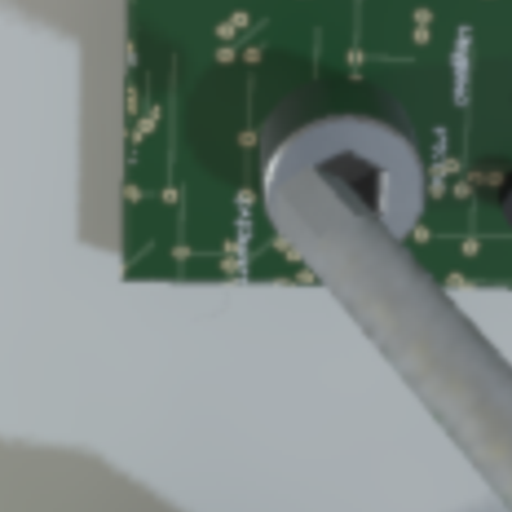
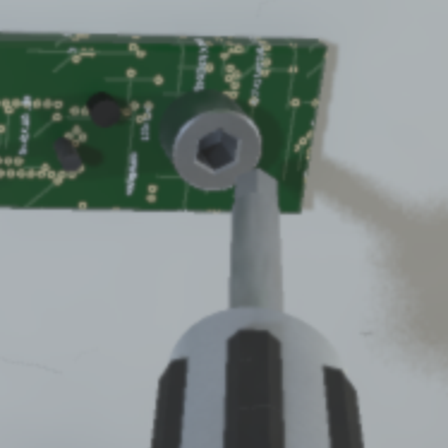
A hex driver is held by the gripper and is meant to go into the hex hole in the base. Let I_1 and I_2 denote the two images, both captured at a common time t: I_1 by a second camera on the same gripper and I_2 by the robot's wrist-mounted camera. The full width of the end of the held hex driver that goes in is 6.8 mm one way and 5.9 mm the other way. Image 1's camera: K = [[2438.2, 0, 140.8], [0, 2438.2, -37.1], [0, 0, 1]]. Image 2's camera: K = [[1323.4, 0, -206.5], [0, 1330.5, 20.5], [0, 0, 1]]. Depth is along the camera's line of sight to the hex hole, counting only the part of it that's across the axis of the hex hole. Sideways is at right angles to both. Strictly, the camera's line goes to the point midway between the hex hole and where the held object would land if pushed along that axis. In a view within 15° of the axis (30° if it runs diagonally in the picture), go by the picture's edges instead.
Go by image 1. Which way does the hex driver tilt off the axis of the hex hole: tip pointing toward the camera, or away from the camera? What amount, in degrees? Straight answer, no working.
Toward, 5 degrees
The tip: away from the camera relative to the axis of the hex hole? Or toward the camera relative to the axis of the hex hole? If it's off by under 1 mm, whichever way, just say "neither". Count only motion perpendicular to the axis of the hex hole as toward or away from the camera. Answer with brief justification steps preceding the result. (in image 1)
Image 1: tip at x=306, y=199, hex hole at x=345, y=192
Image 2: tip at x=255, y=187, hex hole at x=217, y=151
Let g be the gap along the axis, d the offset away from image 1's camera, and s the offset to the right in image 1
s ≈ -3.4 mm
In image 1 it looks 0.1 mm out along the axis: 0.43 g + 0.9 d + 0.02 s = 0.1
In image 2 it looks 7.6 mm out along the axis: 0.5 g - 0.77 d - 0.4 s = 7.6
Solving: g = 7.4 mm, d = -3.3 mm
So: Toward
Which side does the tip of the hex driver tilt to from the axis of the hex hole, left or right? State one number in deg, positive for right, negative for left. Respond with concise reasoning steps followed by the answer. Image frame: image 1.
Tip at x=306, y=199
30 mm back along its center line: x=461, y=378
If it were straight, that would be at x=333, y=379
The difference has a component of 126.9 px right
At about 13.87 px/mm, that's 126.9 / 13.87 = 9.1 mm
Its back end leans asin(9.1 / 30) = 18° that way, so its tip points left
So: -18
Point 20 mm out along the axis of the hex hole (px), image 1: x=365, y=300
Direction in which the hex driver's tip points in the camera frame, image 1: [-0.31, -0.35, 0.88]
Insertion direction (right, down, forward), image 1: [0.00, -0.34, 0.94]
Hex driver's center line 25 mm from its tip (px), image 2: x=255, y=259
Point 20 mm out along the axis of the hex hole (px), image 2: x=259, y=208
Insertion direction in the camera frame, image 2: [0.00, -0.32, 0.95]
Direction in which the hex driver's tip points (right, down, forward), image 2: [0.31, -0.28, 0.91]
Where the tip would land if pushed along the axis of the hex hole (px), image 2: x=240, y=167
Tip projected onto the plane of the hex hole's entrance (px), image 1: x=301, y=163
